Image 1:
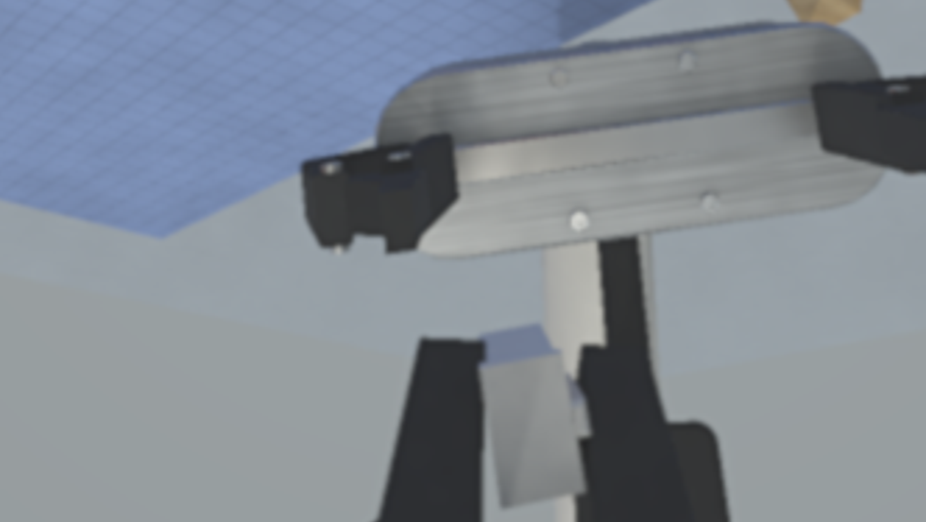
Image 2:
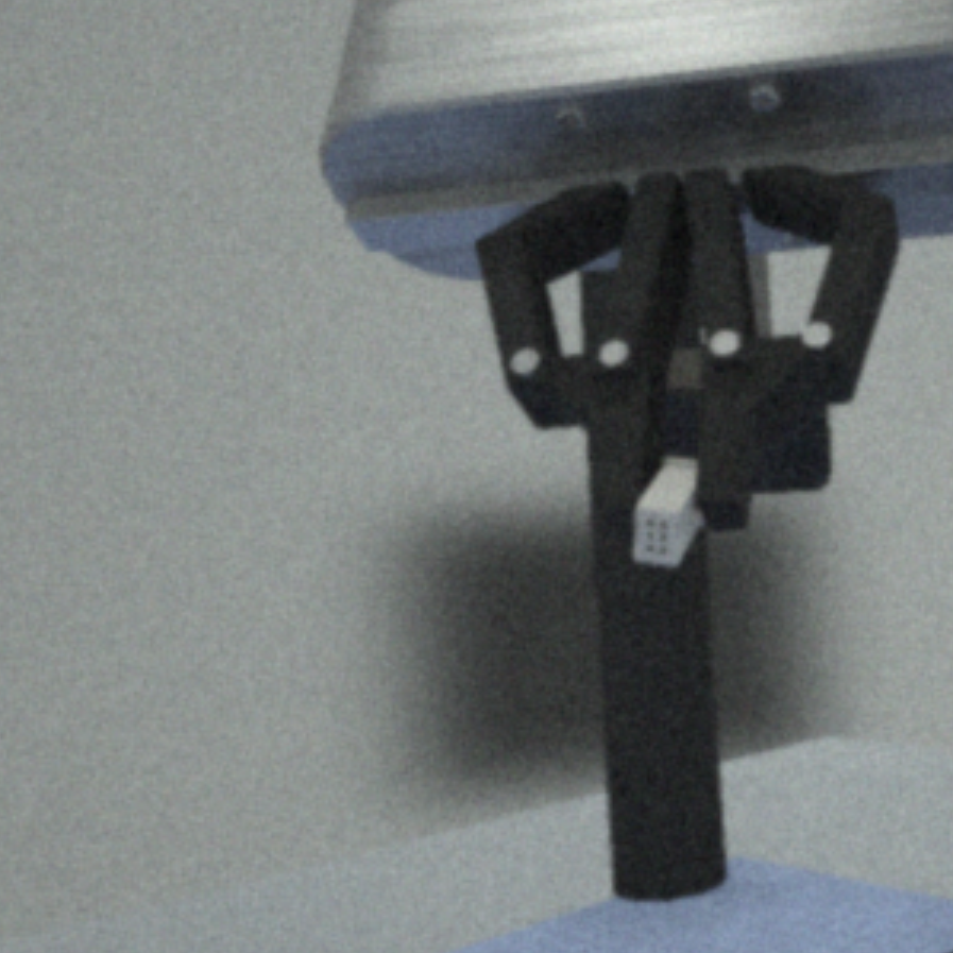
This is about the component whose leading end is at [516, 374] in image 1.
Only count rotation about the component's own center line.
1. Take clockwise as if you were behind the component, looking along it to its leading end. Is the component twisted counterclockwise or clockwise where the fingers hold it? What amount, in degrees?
counterclockwise, 12°

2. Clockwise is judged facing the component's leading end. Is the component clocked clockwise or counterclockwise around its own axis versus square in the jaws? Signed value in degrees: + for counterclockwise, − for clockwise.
-12

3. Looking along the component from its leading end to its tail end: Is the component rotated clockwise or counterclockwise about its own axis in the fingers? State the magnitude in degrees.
clockwise, 12°
